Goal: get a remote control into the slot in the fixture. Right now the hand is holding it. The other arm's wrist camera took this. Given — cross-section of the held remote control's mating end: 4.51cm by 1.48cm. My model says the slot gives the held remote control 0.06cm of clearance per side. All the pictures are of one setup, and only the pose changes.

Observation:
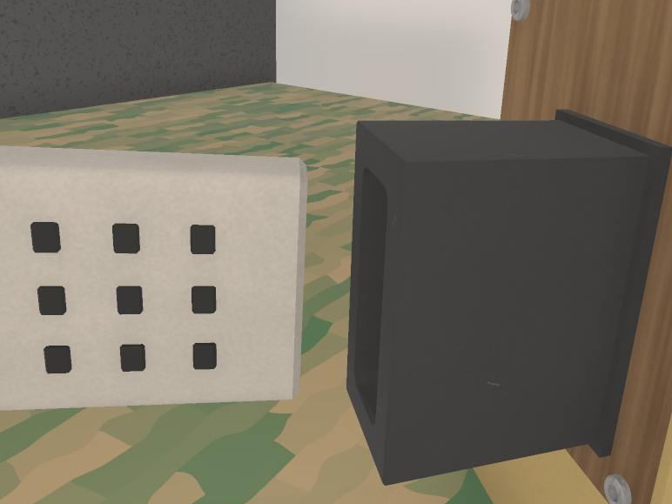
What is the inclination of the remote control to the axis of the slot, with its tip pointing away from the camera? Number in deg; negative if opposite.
-7
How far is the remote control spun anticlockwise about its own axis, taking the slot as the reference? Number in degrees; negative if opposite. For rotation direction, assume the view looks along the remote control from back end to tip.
0
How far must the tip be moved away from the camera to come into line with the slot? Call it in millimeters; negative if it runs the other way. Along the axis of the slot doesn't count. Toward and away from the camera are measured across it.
-9
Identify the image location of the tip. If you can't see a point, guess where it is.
(302,279)
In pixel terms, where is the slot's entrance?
(369,297)
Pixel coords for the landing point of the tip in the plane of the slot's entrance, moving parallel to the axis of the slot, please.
(355,275)
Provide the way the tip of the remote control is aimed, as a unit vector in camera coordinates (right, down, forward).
[0.98, 0.03, 0.20]
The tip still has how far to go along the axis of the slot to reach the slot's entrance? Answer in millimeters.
10 mm

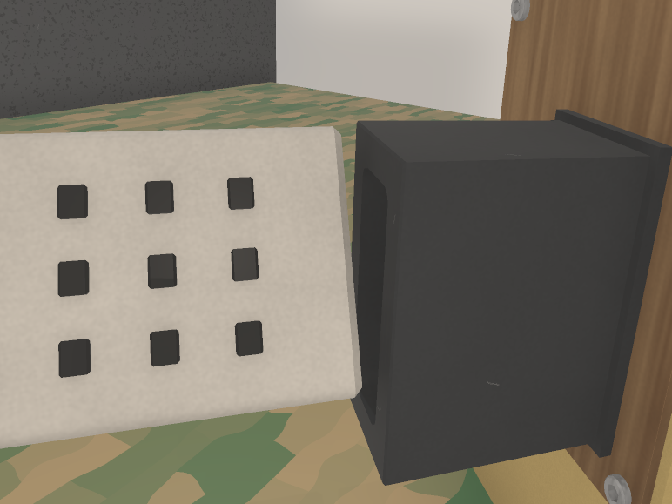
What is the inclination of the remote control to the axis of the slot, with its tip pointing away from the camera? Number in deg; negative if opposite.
-4
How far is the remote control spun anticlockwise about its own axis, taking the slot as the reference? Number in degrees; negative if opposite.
+29
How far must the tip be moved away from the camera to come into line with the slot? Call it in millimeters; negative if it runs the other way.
+4
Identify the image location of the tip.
(345,259)
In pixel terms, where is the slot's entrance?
(369,297)
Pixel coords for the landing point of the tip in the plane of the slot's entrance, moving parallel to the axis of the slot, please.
(371,257)
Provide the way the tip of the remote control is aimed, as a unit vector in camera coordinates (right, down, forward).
[0.96, -0.05, 0.27]
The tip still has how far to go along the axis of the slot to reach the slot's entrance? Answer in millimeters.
5 mm

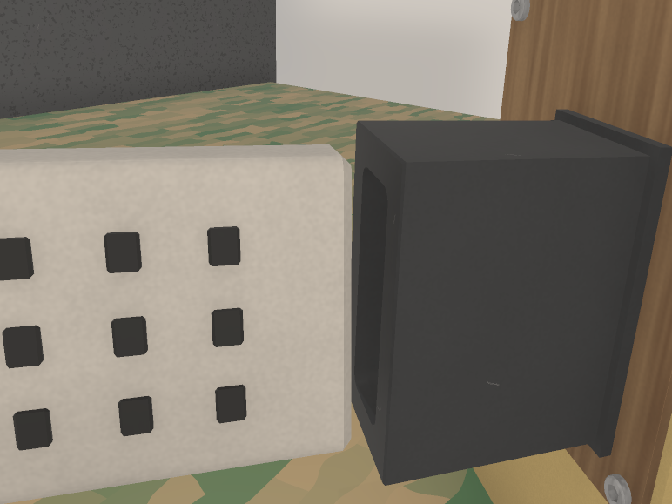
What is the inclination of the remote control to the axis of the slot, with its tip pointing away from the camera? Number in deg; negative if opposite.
-3
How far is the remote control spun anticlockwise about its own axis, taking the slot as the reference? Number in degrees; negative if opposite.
+6
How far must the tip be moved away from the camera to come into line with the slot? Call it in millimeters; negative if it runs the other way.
+16
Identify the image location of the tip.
(343,295)
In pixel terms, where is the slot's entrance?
(369,297)
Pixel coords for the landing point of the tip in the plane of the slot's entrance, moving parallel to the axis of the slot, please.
(394,290)
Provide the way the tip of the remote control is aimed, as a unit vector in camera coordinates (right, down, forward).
[0.96, -0.04, 0.29]
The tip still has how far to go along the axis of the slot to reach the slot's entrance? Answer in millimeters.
8 mm

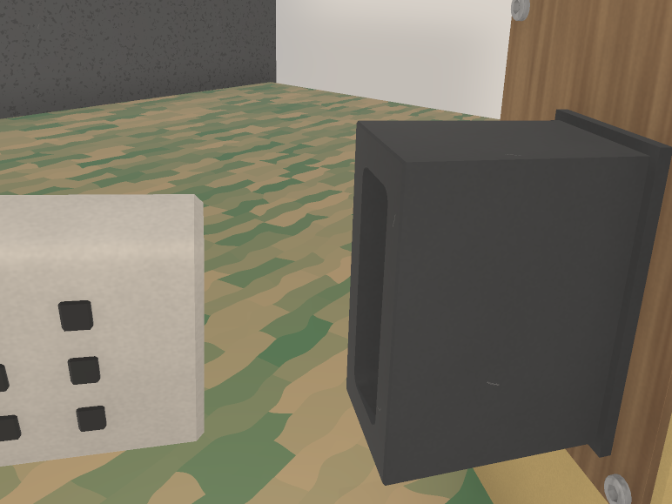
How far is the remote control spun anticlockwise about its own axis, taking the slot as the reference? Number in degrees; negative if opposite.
-15
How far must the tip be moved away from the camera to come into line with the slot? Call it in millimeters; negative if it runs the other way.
-2
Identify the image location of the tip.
(203,324)
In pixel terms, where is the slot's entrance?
(369,297)
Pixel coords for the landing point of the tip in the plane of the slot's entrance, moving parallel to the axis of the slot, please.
(367,307)
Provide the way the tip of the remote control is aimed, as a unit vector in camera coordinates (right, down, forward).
[0.94, -0.01, 0.33]
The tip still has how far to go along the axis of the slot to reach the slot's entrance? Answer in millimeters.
28 mm

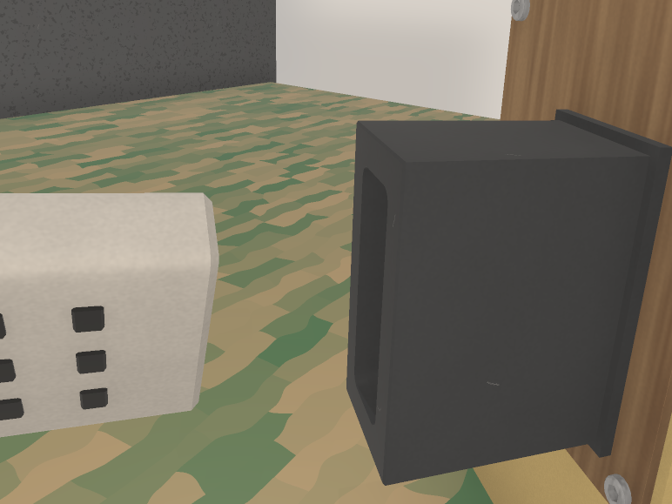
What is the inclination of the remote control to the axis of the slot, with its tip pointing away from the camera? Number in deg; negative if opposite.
+6
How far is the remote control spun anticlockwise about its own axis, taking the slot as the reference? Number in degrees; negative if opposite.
-27
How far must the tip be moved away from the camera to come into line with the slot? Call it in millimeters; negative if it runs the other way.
-4
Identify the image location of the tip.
(204,310)
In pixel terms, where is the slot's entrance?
(369,297)
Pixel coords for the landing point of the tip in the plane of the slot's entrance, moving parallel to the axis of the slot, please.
(363,295)
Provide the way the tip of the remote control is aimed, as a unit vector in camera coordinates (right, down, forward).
[0.91, 0.00, 0.42]
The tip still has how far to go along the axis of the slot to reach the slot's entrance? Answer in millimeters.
28 mm

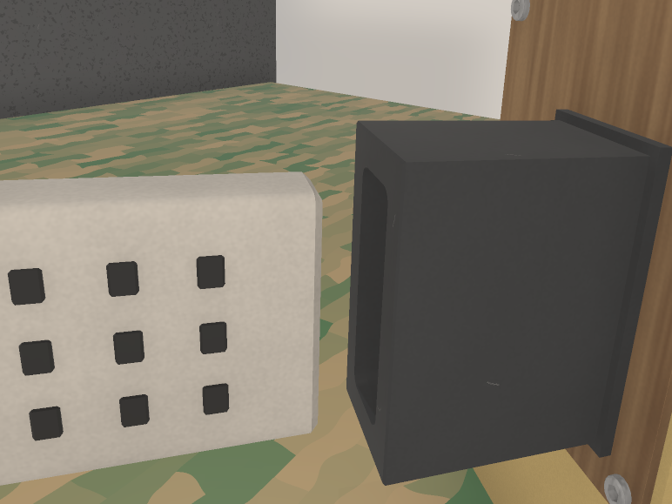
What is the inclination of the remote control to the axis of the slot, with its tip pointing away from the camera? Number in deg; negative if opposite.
0
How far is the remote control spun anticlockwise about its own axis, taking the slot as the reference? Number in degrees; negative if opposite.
0
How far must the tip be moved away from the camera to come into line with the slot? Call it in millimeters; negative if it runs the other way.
0
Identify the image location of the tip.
(313,303)
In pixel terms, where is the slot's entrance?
(369,297)
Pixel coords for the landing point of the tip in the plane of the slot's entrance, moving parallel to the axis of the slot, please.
(369,297)
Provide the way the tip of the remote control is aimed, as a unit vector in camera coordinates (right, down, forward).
[0.94, -0.04, 0.33]
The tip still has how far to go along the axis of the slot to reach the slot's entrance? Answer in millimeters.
10 mm

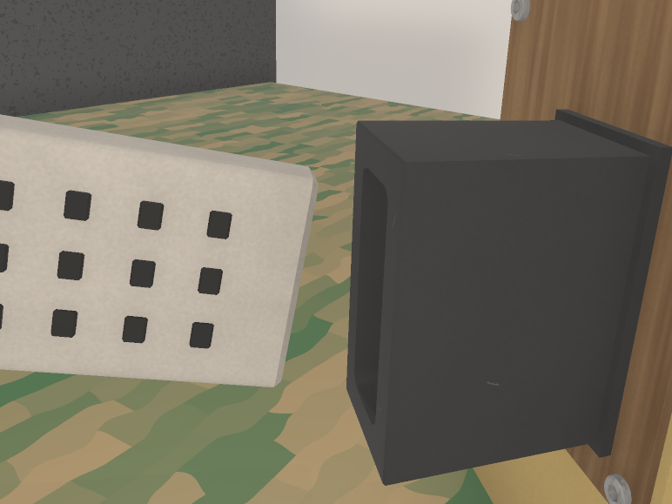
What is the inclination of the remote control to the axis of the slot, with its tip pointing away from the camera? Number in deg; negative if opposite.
-1
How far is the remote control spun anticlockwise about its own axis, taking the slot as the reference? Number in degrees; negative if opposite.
+4
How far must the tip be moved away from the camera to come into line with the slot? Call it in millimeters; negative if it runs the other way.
-21
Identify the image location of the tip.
(297,276)
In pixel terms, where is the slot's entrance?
(369,297)
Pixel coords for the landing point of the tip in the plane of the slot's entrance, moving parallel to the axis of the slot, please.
(341,272)
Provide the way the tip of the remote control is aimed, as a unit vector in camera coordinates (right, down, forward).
[0.95, 0.15, 0.29]
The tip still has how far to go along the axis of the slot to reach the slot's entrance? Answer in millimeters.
9 mm

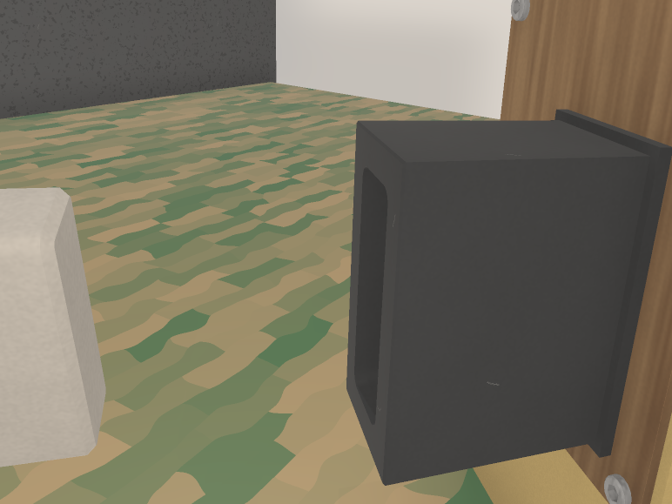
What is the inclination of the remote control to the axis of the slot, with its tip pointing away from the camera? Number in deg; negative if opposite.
-2
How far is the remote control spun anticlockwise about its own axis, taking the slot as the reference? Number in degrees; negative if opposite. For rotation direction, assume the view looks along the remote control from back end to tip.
-14
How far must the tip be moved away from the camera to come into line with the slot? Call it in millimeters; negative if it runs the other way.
0
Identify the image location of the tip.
(84,328)
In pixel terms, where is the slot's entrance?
(369,297)
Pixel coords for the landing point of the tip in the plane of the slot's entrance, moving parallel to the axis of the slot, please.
(368,300)
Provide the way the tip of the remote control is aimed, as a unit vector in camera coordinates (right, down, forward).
[0.95, -0.03, 0.30]
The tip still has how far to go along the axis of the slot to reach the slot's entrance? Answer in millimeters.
46 mm
